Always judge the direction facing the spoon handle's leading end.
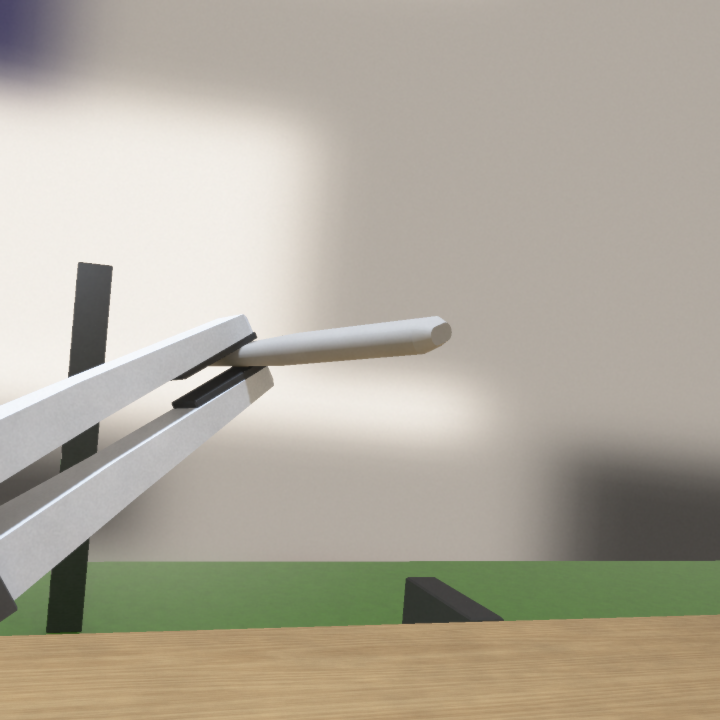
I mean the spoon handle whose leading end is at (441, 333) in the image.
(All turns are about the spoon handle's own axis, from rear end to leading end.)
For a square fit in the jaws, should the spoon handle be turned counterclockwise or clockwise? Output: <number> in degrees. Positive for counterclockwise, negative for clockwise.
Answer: 8.0
